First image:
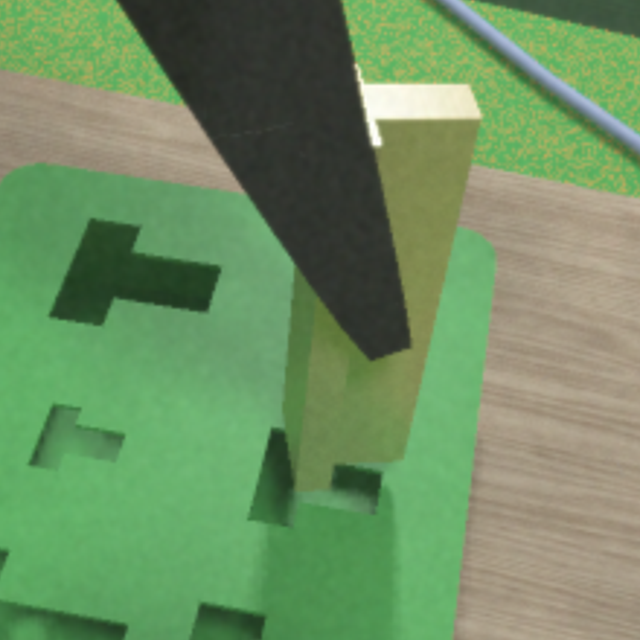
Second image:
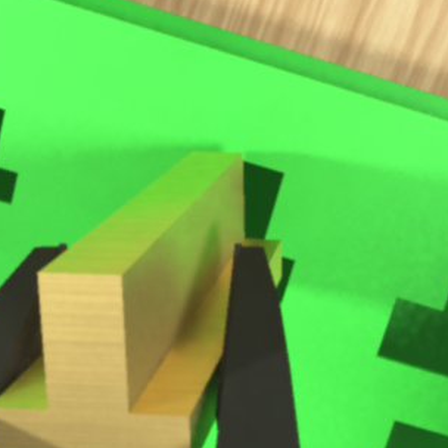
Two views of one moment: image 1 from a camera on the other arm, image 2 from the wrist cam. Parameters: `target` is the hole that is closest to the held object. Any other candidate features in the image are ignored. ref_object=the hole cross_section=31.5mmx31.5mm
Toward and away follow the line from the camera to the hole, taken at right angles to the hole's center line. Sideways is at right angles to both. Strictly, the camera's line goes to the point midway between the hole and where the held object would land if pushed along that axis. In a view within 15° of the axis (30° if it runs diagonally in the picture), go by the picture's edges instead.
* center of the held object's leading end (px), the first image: x=344, y=447
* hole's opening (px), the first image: x=319, y=482
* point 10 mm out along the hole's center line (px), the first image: x=322, y=457
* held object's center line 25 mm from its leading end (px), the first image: x=356, y=371
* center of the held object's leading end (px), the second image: x=219, y=213
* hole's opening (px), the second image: x=236, y=225
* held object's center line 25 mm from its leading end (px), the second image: x=193, y=244
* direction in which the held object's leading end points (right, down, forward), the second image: [0.09, -0.24, 0.97]
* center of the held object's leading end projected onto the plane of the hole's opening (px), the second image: x=224, y=202
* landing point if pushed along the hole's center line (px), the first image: x=340, y=472
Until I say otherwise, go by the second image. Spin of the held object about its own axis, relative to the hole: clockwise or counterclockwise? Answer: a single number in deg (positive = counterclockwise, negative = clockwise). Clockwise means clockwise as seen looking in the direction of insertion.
+17
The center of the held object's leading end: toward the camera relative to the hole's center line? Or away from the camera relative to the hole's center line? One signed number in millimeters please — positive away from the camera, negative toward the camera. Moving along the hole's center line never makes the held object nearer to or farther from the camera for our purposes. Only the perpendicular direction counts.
-4.1
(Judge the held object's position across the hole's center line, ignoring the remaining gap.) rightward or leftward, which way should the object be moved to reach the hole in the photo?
rightward
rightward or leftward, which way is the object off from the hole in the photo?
leftward
